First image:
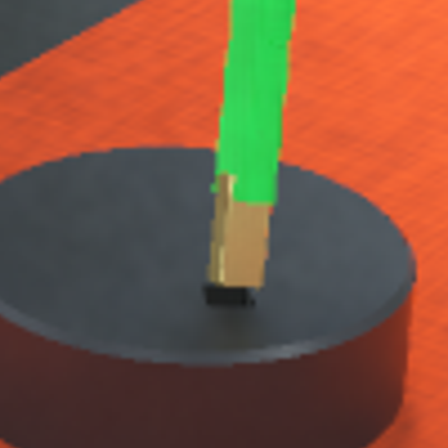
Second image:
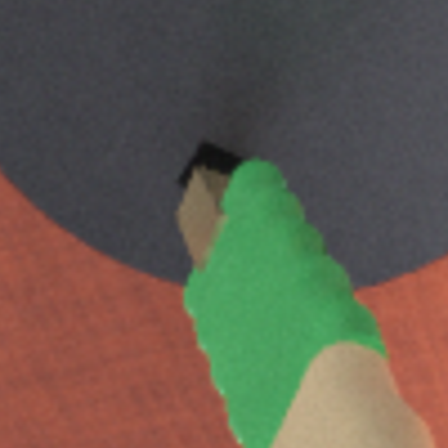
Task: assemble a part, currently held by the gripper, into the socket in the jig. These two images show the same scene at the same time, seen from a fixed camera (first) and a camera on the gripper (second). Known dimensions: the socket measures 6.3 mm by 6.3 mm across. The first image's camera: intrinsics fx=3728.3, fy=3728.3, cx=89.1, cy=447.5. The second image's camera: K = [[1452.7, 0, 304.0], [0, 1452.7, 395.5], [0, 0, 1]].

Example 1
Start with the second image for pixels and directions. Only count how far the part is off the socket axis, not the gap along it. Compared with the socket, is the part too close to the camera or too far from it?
Too far
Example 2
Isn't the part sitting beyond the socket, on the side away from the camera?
Yes
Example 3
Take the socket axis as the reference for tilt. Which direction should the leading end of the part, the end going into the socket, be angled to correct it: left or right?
right
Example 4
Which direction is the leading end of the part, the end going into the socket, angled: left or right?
left
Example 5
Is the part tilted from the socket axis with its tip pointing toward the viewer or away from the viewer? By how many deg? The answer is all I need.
away, 18°
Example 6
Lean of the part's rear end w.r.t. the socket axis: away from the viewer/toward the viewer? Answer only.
toward
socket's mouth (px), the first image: [228, 295]
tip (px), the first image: [235, 284]
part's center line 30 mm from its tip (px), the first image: [258, 54]
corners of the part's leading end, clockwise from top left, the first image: [206, 279], [250, 282], [263, 288], [219, 285]
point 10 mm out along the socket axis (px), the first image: [232, 227]
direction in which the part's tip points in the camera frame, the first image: [-0.09, 0.98, 0.15]
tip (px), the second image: [212, 201]
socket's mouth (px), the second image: [216, 175]
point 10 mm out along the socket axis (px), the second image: [206, 234]
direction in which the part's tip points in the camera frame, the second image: [-0.22, -0.45, 0.87]
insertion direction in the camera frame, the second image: [0.06, -0.67, 0.74]
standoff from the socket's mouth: 2.4 mm
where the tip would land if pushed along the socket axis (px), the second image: [215, 187]
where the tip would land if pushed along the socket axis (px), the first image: [233, 300]
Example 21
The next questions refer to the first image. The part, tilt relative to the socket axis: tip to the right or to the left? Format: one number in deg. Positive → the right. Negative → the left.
-2
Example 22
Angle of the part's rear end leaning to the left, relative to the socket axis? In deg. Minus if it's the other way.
-2
